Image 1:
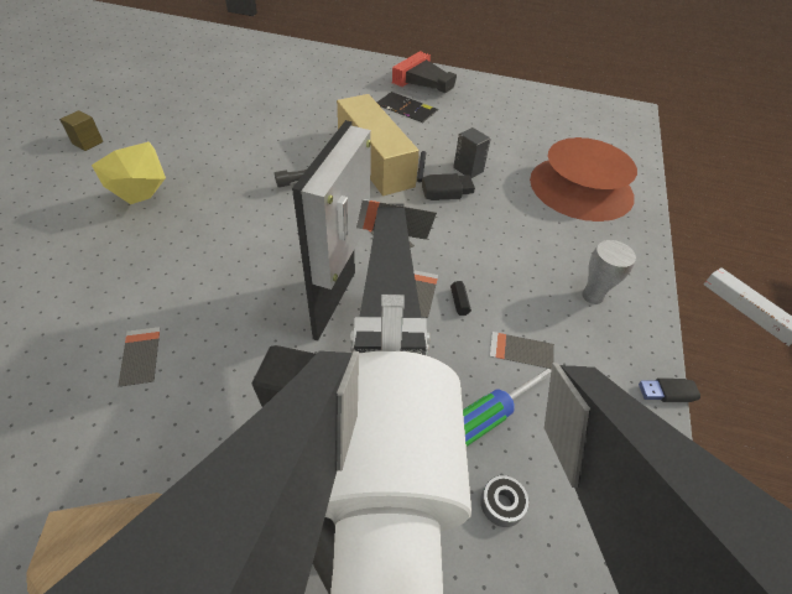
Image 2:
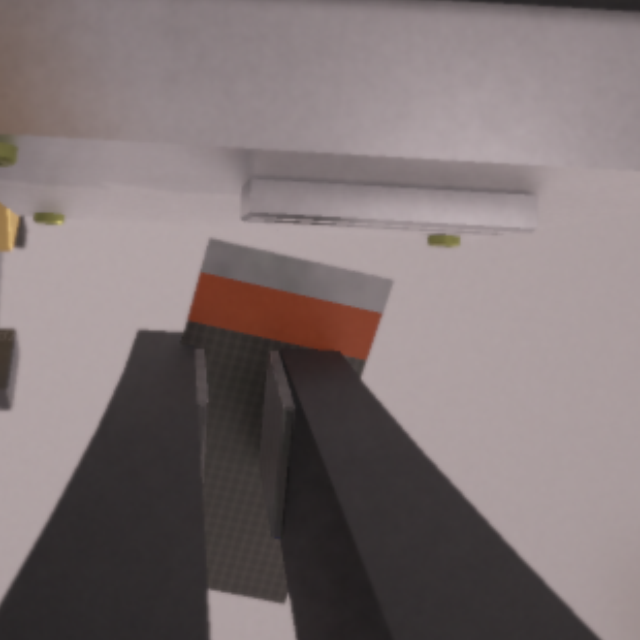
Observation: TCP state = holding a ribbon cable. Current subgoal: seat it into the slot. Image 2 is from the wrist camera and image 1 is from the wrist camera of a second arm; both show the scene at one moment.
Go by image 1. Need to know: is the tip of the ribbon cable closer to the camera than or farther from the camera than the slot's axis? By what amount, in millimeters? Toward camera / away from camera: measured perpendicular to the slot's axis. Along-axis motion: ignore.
Farther, 12.9 mm

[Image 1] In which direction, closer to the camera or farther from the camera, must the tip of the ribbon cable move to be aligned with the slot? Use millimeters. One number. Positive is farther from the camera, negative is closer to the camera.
-12.9

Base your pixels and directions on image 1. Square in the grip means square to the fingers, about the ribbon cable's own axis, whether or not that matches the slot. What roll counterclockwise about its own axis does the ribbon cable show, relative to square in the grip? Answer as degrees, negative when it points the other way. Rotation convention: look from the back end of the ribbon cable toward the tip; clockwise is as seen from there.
-4.2

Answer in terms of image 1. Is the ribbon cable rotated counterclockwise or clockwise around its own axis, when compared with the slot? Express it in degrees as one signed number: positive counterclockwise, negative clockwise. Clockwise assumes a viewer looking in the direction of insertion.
-2.7

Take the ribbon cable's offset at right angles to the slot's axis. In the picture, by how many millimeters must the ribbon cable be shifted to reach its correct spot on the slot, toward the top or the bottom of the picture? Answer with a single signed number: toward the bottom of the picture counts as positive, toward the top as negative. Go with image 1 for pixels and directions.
+5.1 mm

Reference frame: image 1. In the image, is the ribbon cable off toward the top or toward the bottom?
Top

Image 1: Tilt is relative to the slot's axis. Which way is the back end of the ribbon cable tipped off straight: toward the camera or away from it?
The back end is tipped away from the camera.

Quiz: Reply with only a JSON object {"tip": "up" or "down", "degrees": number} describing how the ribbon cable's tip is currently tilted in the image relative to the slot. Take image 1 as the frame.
{"tip": "down", "degrees": 5.1}
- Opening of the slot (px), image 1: (346, 219)
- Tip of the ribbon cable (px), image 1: (359, 213)
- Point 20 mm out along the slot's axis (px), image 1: (379, 228)
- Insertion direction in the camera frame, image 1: [-0.95, -0.27, 0.17]
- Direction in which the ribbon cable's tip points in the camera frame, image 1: [-0.97, -0.14, -0.18]
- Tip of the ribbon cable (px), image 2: (302, 259)
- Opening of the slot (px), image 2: (383, 227)
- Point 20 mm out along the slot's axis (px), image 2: (376, 434)
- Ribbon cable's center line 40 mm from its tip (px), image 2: (211, 556)
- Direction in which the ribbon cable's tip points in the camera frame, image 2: [0.23, -0.94, -0.24]
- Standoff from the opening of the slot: 2.8 mm
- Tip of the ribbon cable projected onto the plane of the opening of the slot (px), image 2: (302, 234)
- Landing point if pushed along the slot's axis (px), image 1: (354, 212)
